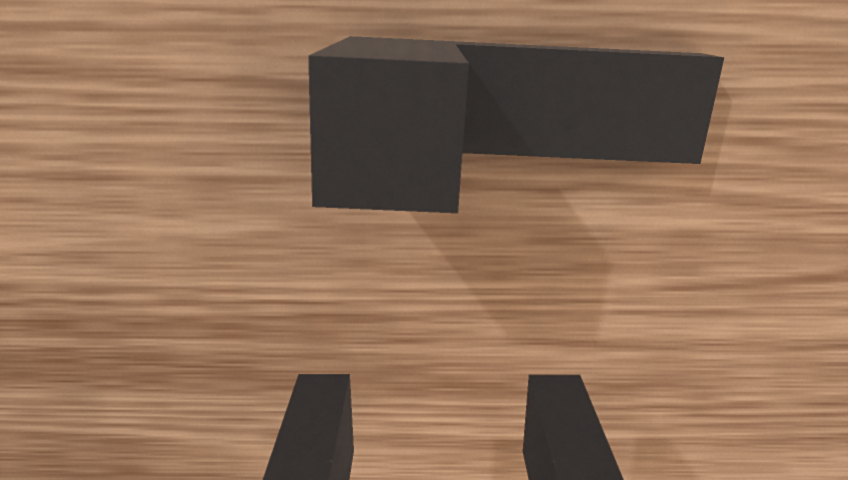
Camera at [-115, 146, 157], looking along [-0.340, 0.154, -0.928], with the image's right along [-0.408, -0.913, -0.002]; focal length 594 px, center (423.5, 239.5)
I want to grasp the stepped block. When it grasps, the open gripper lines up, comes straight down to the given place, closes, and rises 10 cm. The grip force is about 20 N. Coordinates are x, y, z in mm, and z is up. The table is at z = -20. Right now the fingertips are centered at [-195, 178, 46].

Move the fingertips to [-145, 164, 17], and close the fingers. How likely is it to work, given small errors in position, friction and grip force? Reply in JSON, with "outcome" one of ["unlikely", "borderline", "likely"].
{"outcome": "likely"}

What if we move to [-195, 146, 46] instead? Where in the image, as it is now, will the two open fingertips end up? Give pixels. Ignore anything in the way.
[483, 359] and [661, 360]

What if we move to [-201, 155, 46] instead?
[457, 397] and [631, 397]
